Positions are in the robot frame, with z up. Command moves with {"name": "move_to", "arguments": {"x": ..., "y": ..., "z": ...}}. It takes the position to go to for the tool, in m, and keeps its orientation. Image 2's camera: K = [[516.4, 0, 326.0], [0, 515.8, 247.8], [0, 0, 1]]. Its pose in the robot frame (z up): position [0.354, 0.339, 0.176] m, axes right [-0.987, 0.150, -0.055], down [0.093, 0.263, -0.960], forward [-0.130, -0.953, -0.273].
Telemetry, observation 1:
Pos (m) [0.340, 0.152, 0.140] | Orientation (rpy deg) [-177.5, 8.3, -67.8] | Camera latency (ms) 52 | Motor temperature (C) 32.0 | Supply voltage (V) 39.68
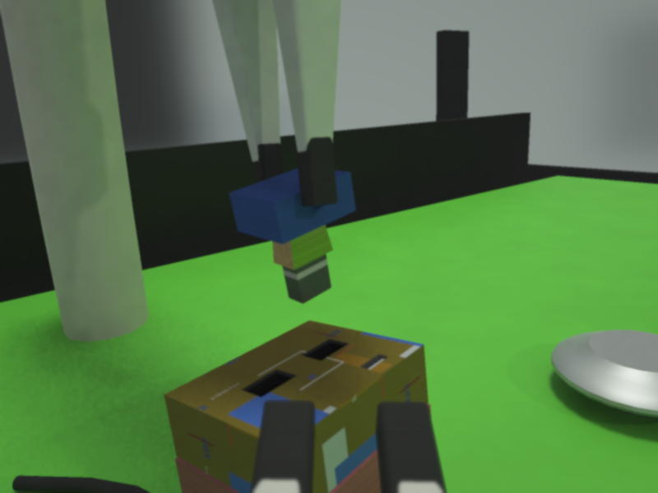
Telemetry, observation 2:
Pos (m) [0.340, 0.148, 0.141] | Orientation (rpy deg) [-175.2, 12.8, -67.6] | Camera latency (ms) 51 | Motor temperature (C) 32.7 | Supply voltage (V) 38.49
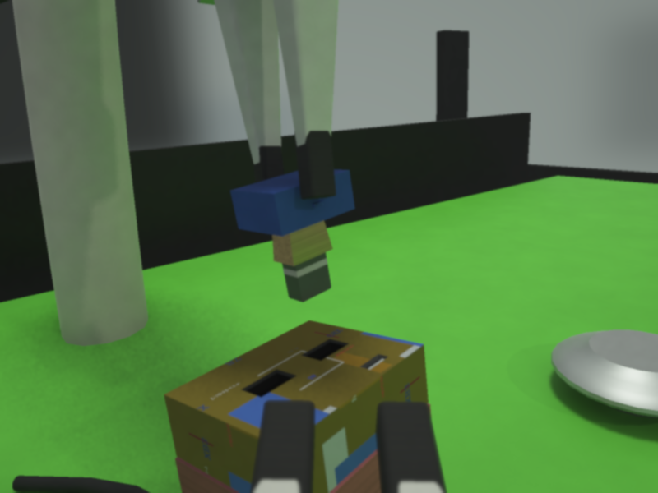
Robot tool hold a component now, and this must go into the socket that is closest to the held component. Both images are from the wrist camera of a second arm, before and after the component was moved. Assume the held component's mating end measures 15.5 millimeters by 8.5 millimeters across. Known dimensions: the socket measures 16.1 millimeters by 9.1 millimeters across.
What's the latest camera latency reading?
51 ms
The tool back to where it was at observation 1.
{"name": "move_to", "arguments": {"x": 0.340, "y": 0.152, "z": 0.140}}
